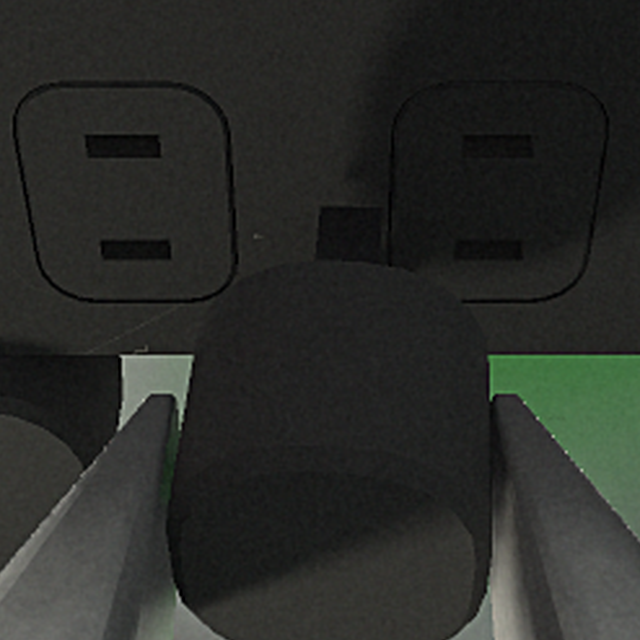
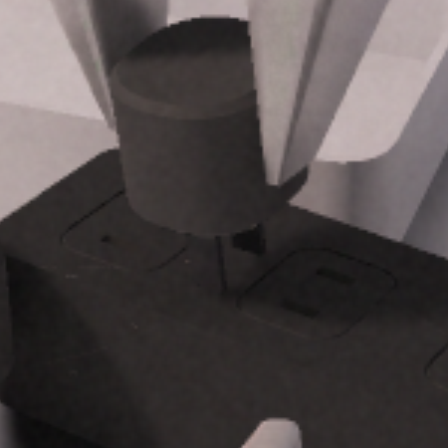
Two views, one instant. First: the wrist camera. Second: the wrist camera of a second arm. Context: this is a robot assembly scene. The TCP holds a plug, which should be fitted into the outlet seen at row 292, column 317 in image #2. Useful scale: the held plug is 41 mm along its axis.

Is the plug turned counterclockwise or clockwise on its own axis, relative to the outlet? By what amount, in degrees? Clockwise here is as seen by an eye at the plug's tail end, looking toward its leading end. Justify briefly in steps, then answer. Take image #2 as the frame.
Across its leading end, its midline runs from (214, 264) to (244, 273)
Matched to the outlet, that would run from (214, 264) to (244, 273)
So it's rolled about 0°
Final answer: 0 degrees
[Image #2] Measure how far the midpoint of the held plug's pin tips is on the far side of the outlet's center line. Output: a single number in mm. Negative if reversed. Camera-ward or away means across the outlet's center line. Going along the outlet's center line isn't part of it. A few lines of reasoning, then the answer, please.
Image #2: leading end at (229, 269), outlet at (317, 292)
Image #1: leading end at (351, 257), outlet at (493, 199)
Let g be the gap along the axis, d the offset away from image #2's camera, and s the offset to the right in image #2
s ≈ -15.5 mm
In image #2 it looks 3.4 mm out along the axis: 0.84 g + 0.54 d + 0.01 s = 3.4
In image #1 it looks 3.4 mm out along the axis: 0.56 g - 0.77 d - 0.29 s = 3.4
Solving: g = 2.3 mm, d = 3.1 mm
Final answer: +3.1
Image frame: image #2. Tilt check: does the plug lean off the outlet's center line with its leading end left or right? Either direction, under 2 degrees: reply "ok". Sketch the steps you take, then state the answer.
Leading end at (229, 269)
30 mm back along its center line: (211, 120)
If it were straight, that would be at (229, 115)
The difference has a component of 17.8 px left
At about 6.07 px/mm, that's 17.8 / 6.07 = 2.9 mm
Its tail end leans asin(2.9 / 30) = 6° that way, so its leading end points right
Final answer: right
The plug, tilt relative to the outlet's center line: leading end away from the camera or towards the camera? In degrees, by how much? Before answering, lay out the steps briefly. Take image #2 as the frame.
Leading end at (229, 269)
30 mm back along its center line: (211, 120)
If it were straight, that would be at (229, 115)
The difference has a component of 4.3 px towards the camera
At about 2.9 px/mm, that's 4.3 / 2.9 = 1.5 mm
Its tail end leans asin(1.5 / 30) = 3° that way, so its leading end points away from the camera
Final answer: 3 degrees away
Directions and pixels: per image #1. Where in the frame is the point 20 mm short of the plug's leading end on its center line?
(340, 397)
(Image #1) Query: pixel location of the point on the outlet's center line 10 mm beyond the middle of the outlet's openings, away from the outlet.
(502, 257)
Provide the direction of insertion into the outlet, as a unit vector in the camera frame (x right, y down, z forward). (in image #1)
[0.00, -0.71, 0.71]
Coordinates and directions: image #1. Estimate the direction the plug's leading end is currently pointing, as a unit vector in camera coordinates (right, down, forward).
[0.06, -0.77, 0.64]
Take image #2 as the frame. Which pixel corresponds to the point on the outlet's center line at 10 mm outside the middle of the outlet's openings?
(319, 243)
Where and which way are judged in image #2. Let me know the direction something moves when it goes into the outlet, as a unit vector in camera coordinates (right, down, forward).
[-0.07, 0.76, 0.64]
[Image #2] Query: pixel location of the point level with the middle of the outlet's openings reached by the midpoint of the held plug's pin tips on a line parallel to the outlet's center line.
(229, 280)
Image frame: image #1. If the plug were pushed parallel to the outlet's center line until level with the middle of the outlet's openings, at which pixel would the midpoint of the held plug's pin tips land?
(350, 244)
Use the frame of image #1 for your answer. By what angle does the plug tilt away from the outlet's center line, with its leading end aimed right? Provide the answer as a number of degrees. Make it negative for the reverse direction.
+4
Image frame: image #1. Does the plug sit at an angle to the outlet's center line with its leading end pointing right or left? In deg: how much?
4 degrees right
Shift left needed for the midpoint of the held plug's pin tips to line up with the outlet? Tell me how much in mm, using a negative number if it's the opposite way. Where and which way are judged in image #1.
-15.2
